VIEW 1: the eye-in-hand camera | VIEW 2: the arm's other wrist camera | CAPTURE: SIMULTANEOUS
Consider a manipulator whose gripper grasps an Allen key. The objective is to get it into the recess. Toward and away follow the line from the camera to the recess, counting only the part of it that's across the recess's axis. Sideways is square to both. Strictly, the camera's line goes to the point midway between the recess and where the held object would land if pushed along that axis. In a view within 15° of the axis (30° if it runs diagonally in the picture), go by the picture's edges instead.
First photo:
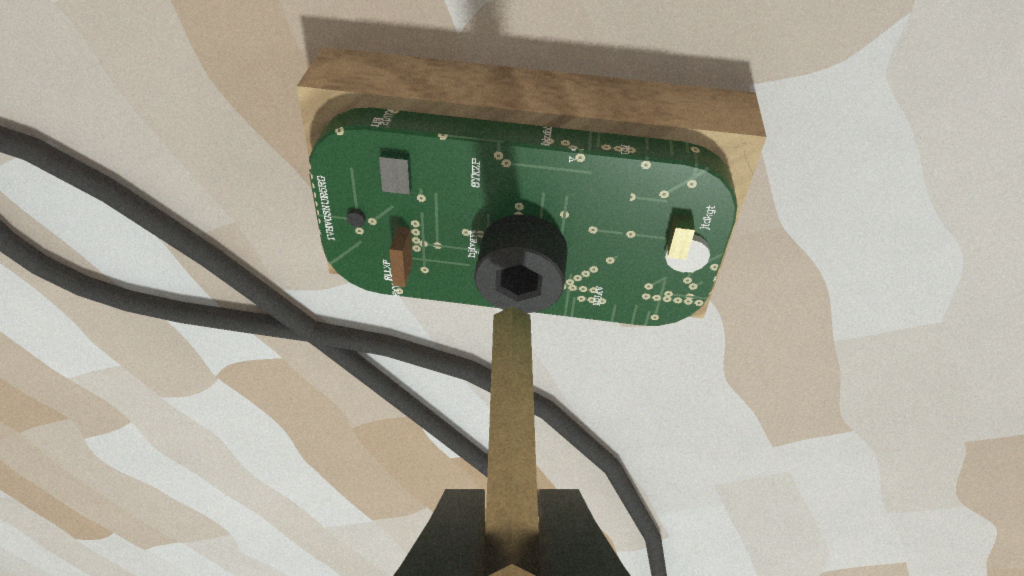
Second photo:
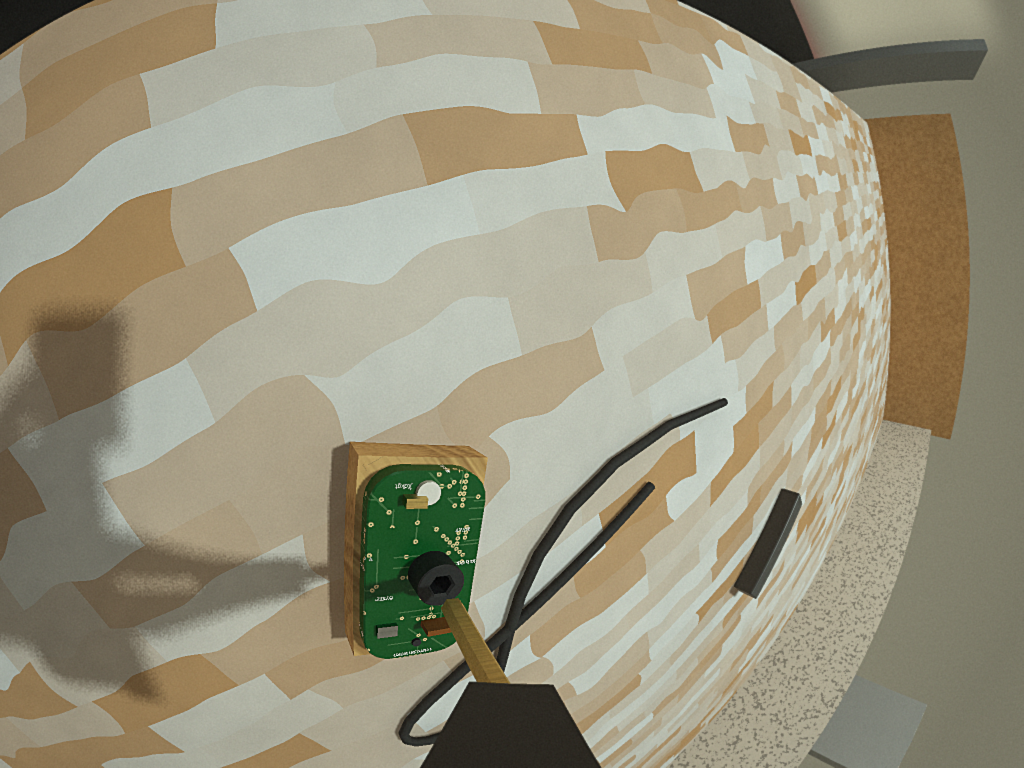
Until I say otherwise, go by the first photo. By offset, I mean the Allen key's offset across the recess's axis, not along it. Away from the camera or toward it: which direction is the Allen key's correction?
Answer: Away from the camera.
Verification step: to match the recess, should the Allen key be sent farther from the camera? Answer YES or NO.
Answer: YES
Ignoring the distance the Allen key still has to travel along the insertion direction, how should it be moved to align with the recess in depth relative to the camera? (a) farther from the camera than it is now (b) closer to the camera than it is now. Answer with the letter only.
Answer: a
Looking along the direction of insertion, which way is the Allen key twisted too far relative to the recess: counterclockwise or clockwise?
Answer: counterclockwise
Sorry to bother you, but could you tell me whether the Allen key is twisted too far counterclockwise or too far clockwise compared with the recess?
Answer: Counterclockwise
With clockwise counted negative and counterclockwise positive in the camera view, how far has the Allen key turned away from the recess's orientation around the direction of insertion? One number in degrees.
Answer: +4°
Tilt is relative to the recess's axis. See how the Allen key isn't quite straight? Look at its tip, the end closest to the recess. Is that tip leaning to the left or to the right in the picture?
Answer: Left
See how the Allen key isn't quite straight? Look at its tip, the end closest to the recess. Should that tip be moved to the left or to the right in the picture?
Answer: Right
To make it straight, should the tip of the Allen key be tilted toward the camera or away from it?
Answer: The tip should be tilted 12° toward the camera.
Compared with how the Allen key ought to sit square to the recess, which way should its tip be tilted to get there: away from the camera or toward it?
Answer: Toward it
